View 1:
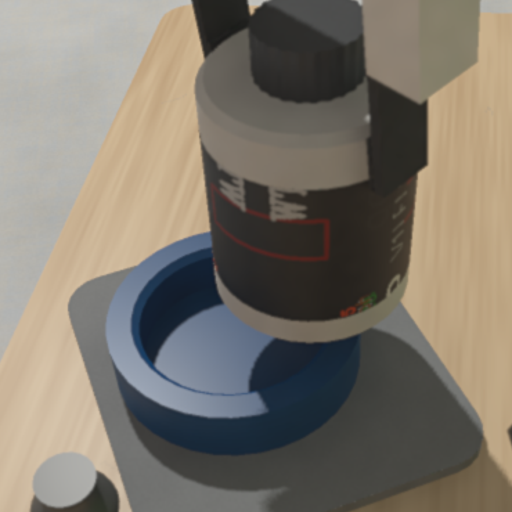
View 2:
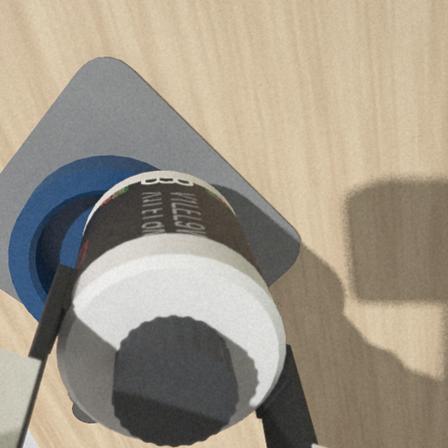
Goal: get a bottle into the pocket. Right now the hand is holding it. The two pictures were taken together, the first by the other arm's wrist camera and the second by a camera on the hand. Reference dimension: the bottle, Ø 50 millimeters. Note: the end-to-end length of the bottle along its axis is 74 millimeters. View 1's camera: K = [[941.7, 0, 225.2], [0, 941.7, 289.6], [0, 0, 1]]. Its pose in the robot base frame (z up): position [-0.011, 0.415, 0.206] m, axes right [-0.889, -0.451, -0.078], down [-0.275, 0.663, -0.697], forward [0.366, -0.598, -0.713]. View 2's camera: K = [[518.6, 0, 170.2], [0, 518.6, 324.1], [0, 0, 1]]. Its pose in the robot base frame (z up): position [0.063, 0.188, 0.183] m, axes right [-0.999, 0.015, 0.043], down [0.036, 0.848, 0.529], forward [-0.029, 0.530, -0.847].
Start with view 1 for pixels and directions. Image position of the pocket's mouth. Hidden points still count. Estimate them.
(232, 314)
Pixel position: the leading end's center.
(311, 275)
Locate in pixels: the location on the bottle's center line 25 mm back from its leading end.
(310, 202)
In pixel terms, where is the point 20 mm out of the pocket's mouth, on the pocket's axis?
(227, 260)
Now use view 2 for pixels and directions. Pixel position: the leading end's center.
(162, 248)
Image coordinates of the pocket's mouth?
(110, 269)
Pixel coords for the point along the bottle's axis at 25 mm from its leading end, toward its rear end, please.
(165, 284)
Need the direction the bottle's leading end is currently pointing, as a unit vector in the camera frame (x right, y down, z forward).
[-0.05, -0.53, 0.85]
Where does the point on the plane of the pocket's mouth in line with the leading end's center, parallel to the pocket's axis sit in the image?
(161, 235)
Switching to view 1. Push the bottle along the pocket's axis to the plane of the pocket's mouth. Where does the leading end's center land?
(311, 303)
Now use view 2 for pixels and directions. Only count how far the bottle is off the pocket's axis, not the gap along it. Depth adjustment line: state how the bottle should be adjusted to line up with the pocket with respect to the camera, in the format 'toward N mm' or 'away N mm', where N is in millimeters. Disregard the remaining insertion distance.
away 13.3 mm
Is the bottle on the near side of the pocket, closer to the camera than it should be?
Yes
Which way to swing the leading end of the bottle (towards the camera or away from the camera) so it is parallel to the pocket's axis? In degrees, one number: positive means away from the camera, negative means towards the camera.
-0.1
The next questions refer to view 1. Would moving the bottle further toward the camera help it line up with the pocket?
Yes
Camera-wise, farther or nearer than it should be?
Farther
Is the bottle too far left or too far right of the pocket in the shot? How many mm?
Right, 21.5 mm
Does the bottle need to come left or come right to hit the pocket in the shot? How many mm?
Left, 21.5 mm
